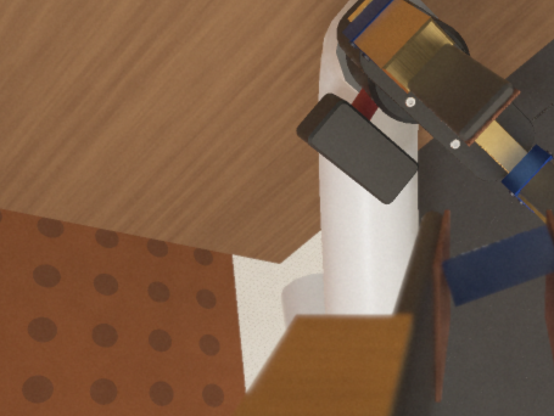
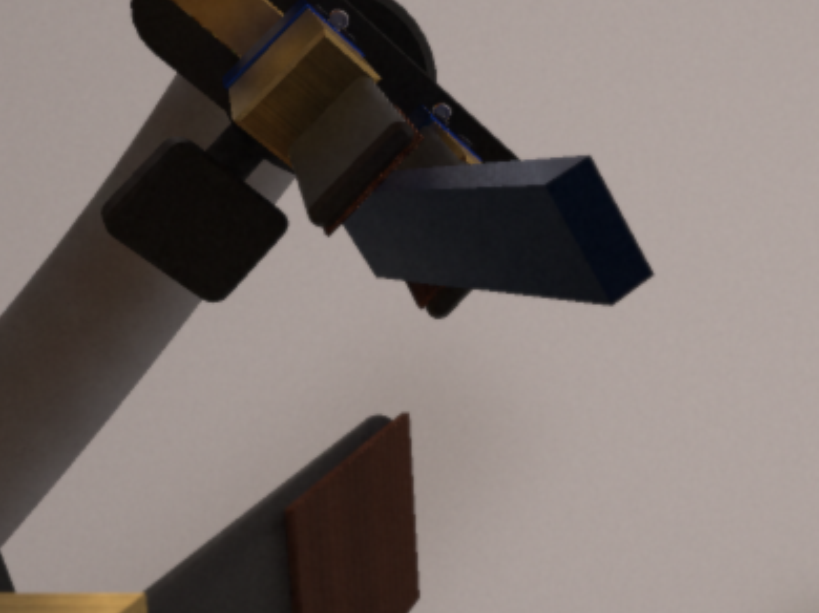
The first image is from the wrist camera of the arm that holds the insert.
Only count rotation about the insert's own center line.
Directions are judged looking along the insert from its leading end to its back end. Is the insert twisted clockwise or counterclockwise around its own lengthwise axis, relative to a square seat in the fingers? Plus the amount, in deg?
clockwise, 19 deg
